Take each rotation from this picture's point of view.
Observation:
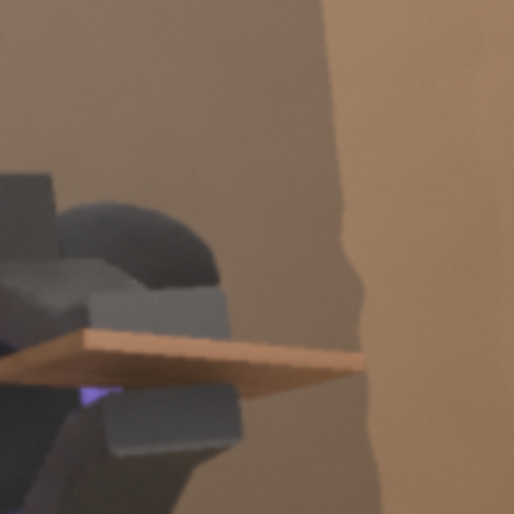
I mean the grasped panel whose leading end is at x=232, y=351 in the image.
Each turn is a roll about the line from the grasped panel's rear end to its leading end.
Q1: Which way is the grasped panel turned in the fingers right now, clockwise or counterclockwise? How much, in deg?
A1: clockwise, 7°
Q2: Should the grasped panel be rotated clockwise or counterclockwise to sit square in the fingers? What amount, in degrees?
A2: counterclockwise, 7°
